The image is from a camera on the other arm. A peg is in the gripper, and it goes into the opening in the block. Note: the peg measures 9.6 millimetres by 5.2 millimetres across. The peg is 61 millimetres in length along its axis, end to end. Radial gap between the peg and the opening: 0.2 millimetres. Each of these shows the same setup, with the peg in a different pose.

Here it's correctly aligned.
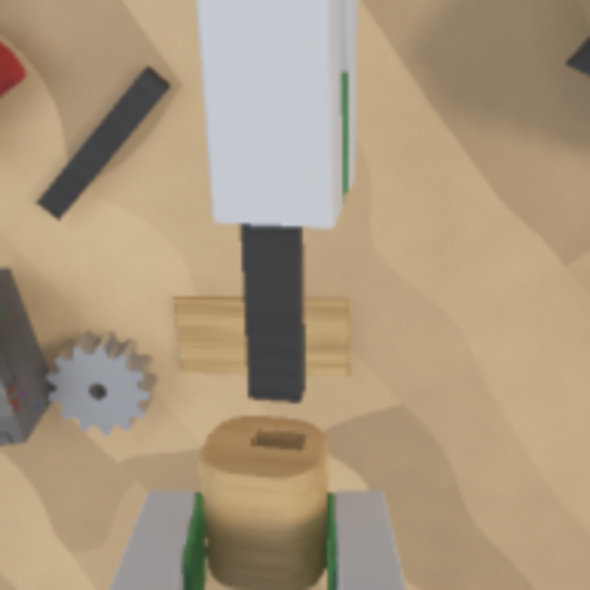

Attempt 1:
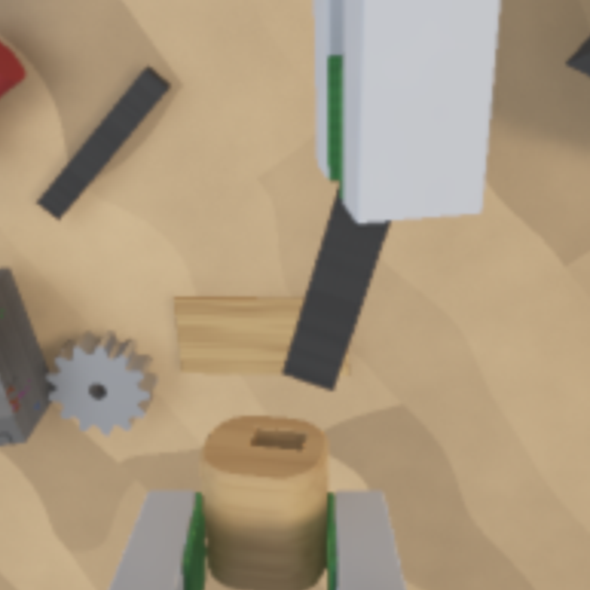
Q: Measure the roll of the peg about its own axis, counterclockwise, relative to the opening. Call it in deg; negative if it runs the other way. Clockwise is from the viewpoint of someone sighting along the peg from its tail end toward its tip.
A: -1
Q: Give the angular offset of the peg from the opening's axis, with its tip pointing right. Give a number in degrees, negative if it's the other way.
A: -16
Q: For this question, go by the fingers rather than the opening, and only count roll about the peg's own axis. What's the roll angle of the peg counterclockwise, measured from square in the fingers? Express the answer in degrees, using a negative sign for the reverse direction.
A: -21

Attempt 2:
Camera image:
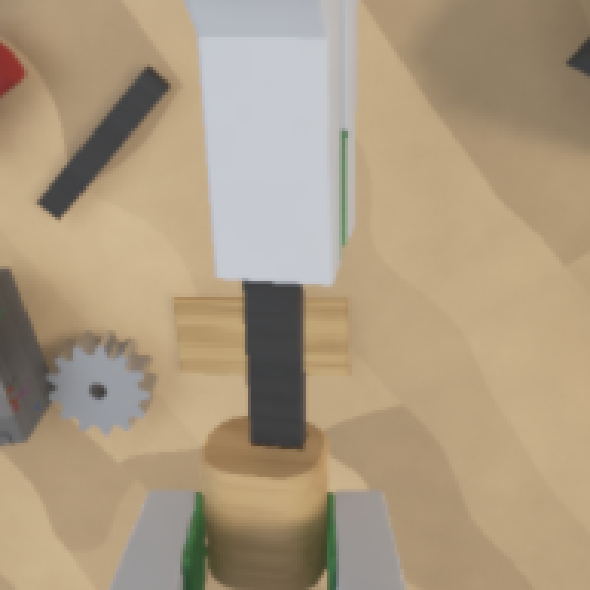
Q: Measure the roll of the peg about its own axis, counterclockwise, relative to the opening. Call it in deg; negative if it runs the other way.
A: 0
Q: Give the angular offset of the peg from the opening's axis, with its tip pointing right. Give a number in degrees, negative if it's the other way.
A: 0
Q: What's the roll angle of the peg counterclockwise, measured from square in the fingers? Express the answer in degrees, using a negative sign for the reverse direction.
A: 0

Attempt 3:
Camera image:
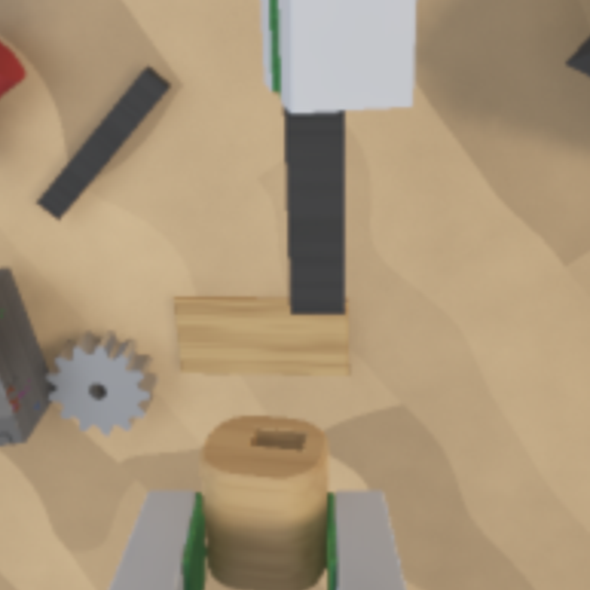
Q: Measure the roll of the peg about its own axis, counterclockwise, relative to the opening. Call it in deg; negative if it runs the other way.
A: 5
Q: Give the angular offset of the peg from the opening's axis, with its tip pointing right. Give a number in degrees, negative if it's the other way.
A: 0
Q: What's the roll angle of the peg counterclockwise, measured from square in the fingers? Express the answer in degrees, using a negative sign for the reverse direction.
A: -16

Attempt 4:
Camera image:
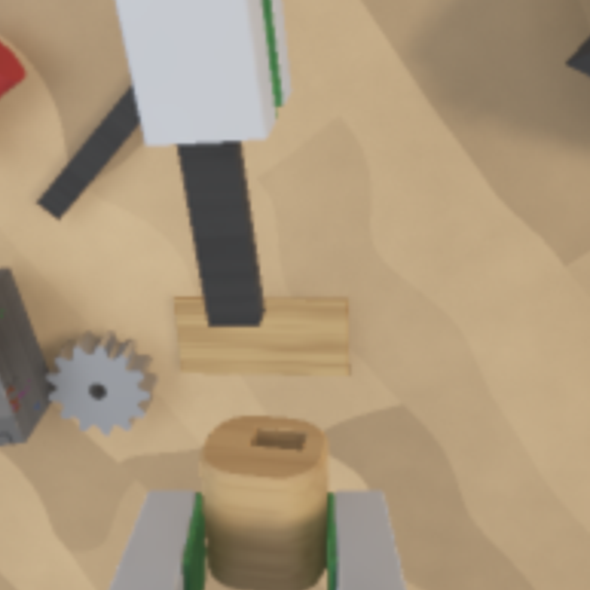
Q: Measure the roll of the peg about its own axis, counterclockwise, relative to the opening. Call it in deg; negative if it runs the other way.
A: 3
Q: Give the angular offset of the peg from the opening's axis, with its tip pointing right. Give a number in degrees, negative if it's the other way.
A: 5
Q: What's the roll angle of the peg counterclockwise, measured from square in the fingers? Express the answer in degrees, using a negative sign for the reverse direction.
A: 0

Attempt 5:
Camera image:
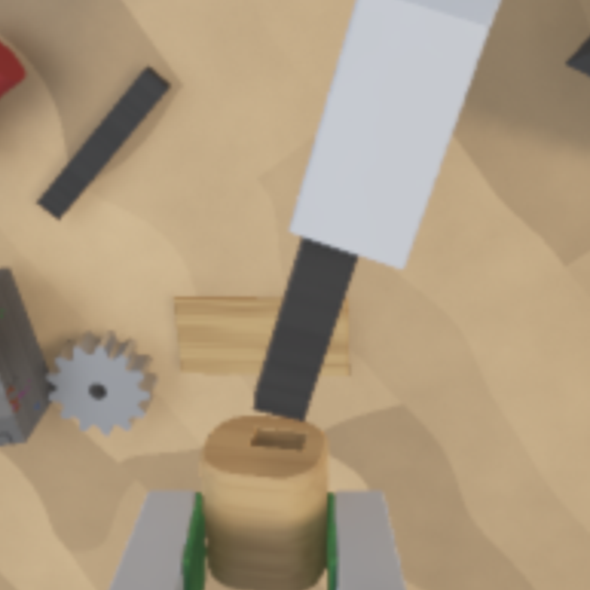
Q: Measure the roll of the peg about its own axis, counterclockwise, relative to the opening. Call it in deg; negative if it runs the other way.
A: 13
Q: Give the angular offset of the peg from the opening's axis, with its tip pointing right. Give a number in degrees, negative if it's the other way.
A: -17
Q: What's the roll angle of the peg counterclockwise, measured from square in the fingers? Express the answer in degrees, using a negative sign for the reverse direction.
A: 13
